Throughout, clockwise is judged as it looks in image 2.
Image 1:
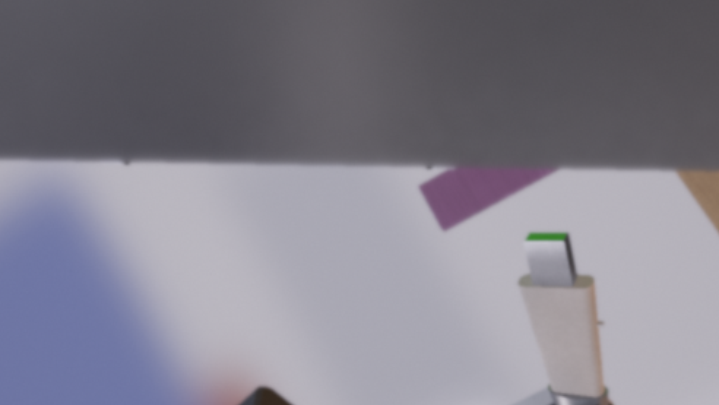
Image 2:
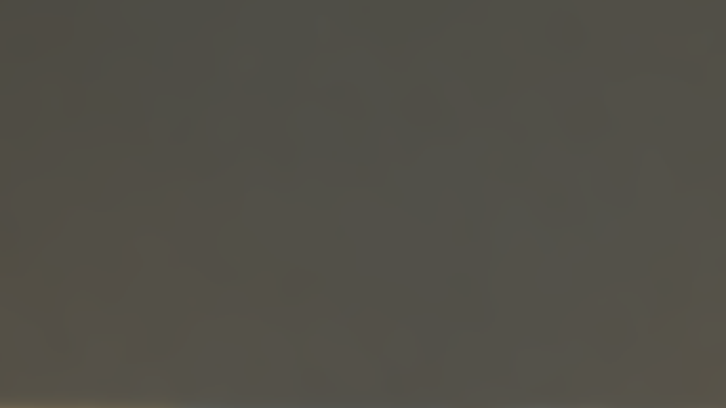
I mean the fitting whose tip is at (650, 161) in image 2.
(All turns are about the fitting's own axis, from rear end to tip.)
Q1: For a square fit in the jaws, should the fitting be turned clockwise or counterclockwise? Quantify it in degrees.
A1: clockwise, 30°
